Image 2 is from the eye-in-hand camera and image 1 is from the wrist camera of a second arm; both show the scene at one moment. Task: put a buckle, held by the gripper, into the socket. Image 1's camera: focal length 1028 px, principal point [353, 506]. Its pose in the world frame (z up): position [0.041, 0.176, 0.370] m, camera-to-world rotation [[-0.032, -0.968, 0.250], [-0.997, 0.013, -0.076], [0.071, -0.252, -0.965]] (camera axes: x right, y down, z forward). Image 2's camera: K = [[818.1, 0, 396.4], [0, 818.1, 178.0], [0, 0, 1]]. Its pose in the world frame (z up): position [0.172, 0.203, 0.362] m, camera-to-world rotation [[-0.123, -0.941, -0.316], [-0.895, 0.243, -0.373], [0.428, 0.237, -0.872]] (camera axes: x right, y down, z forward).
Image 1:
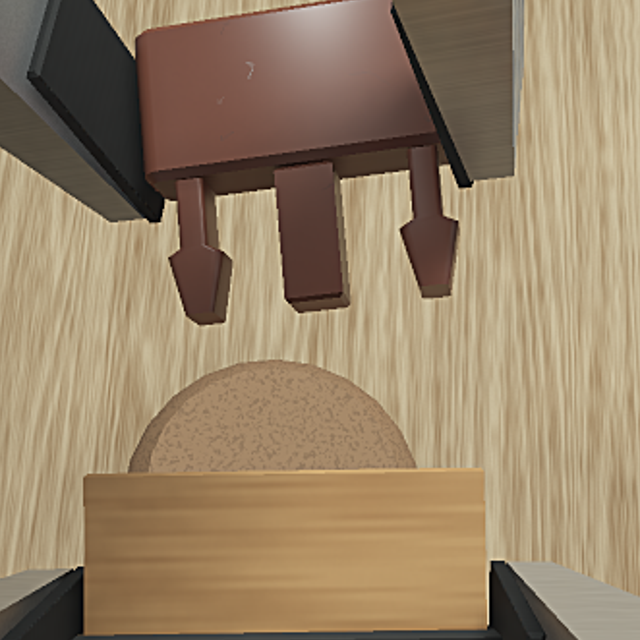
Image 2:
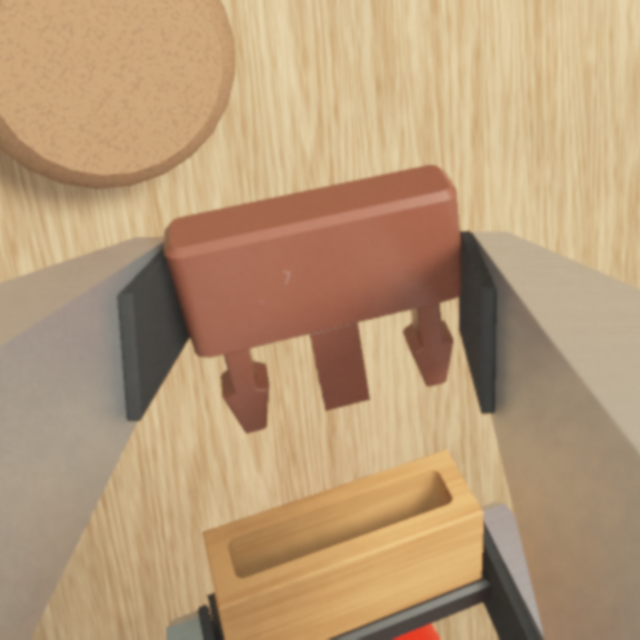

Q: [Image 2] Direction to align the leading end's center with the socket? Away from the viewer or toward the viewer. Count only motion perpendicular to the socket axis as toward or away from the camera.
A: toward

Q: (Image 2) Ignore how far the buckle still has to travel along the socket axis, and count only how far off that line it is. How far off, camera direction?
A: 7.4 mm too far from the camera.

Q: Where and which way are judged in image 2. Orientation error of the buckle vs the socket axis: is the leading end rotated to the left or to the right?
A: right

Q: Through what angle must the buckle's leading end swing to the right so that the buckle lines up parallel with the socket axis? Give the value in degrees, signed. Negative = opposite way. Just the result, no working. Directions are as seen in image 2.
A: -4

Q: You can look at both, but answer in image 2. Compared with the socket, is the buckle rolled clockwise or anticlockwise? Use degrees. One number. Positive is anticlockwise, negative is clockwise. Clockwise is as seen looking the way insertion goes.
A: -8

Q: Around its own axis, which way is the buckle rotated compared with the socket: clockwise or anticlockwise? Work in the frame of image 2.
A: clockwise

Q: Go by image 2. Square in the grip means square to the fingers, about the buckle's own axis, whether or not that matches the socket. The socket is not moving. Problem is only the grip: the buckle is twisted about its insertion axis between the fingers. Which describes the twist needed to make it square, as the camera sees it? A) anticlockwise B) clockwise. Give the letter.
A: B

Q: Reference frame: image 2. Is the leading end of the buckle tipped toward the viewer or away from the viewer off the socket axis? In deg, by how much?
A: away, 1°

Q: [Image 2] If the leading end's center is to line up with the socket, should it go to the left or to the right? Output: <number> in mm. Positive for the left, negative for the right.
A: +1.9

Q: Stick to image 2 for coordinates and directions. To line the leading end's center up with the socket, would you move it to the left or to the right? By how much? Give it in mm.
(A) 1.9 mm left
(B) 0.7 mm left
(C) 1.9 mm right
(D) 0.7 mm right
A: A

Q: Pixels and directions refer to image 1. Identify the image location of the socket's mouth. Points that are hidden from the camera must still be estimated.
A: [288, 474]

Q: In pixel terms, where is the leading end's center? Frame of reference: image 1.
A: [319, 305]

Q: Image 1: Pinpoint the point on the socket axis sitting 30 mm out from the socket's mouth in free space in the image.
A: [284, 225]

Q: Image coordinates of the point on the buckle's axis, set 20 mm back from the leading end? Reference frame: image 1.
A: [305, 150]

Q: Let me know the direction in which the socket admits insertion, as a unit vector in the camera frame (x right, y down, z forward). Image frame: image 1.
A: [0.02, 1.00, -0.03]

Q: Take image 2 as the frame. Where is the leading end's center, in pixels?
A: [344, 392]

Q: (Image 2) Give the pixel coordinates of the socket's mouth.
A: [343, 520]

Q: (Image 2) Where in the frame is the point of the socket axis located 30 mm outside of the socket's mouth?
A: [331, 389]

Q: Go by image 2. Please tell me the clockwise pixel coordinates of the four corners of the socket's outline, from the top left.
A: [226, 540], [437, 468], [455, 502], [236, 581]

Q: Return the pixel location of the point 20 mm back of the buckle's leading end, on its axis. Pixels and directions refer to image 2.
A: [327, 297]

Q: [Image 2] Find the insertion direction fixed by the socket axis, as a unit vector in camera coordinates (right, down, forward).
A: [0.03, 0.87, 0.50]

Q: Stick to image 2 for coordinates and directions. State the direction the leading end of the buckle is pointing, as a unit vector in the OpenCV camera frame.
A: [0.09, 0.85, 0.51]

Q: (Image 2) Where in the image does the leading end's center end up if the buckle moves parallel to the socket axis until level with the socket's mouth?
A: [351, 483]

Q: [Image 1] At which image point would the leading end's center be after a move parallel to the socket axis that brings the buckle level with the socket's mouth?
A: [321, 477]

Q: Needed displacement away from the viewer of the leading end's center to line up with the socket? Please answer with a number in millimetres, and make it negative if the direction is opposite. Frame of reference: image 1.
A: -6.5

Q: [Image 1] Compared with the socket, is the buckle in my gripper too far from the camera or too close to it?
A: It's too far from the camera.
